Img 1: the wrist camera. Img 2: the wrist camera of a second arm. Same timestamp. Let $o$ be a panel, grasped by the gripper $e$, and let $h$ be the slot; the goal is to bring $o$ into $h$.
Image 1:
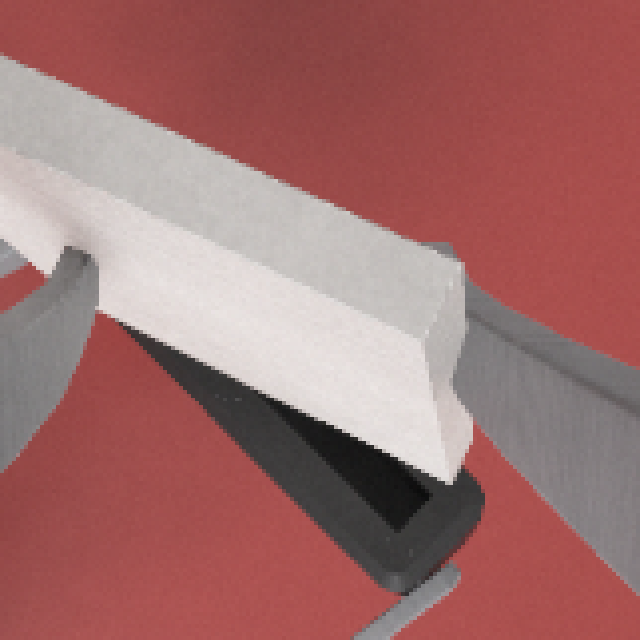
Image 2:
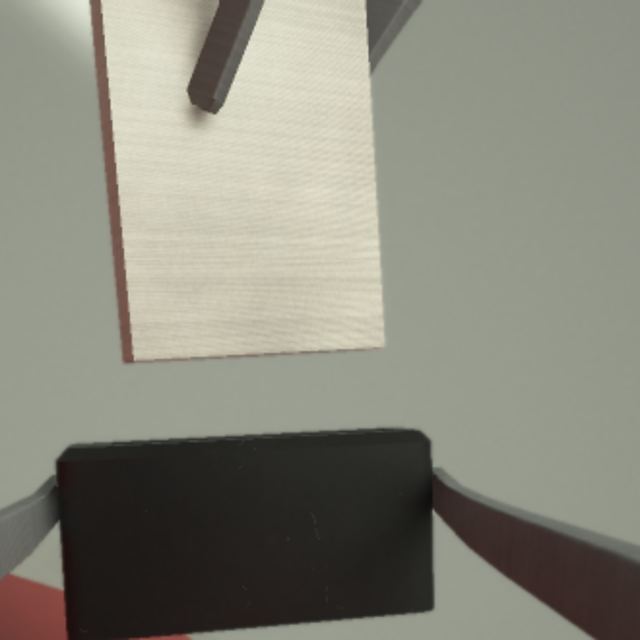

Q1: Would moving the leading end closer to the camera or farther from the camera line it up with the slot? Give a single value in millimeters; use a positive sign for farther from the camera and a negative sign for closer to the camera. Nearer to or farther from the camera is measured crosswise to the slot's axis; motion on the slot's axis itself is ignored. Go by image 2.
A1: 0.0

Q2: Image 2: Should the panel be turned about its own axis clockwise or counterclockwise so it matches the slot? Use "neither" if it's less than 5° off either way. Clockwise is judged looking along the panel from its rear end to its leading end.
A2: clockwise

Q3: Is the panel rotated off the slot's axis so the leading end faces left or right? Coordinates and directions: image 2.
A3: right

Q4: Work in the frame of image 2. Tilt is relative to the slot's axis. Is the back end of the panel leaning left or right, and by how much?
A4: Left, 2°

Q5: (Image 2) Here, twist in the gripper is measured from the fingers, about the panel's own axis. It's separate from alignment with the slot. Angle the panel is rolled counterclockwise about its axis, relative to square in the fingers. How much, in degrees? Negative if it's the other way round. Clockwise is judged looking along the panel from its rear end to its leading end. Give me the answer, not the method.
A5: -28

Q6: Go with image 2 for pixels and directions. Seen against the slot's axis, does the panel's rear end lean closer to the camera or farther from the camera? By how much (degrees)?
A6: 0°
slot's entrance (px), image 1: (267, 368)
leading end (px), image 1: (263, 364)
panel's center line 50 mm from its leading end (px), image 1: (199, 279)
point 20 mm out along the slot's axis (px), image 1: (251, 346)
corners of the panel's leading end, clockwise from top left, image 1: (91, 253), (473, 438), (451, 485), (68, 295)
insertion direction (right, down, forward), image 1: [0.12, 0.28, 0.95]
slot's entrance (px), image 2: (253, 436)
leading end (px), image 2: (262, 355)
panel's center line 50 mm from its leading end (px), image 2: (245, 117)
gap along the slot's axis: 17.7 mm
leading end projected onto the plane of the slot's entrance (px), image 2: (265, 435)
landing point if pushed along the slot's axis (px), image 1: (277, 383)

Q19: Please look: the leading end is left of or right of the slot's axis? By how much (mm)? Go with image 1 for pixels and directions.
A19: right, 1.5 mm

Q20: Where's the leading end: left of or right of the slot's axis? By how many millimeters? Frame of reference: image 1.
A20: right, 1.5 mm
